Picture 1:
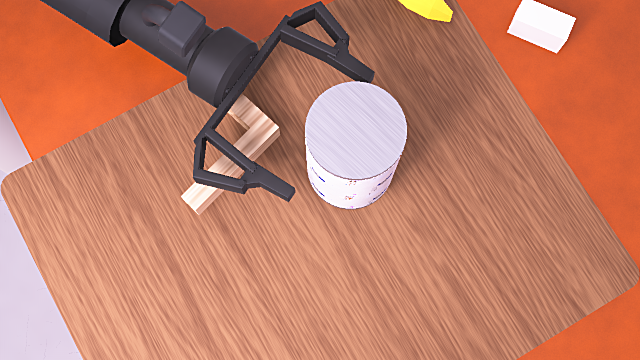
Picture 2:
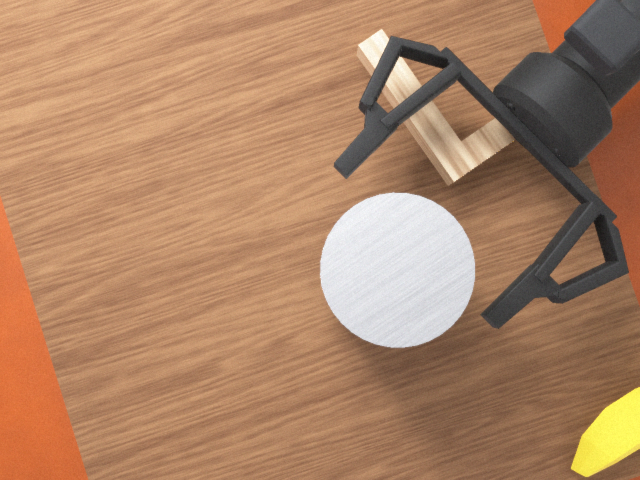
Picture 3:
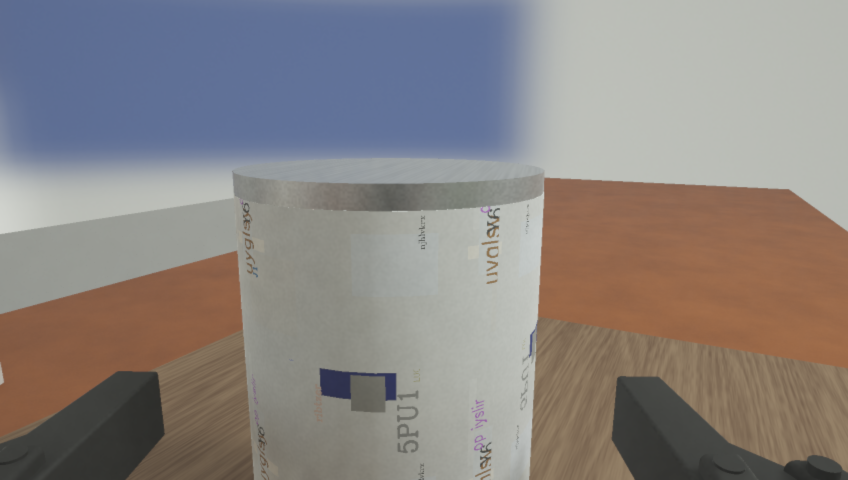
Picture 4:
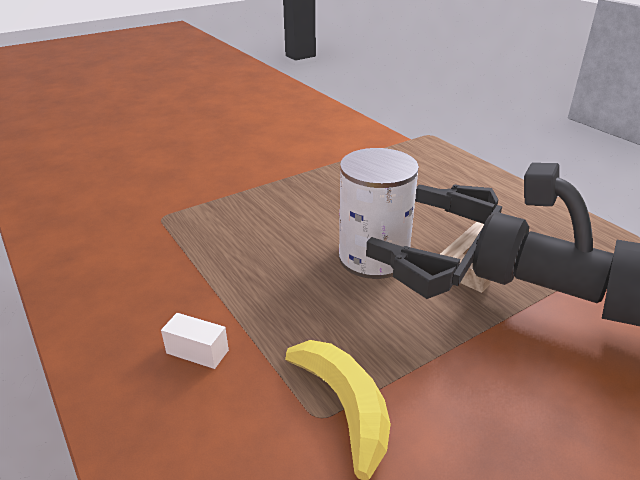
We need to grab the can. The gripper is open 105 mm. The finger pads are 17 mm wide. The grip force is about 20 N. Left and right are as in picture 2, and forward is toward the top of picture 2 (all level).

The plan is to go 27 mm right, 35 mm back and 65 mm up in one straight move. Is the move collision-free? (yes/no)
no
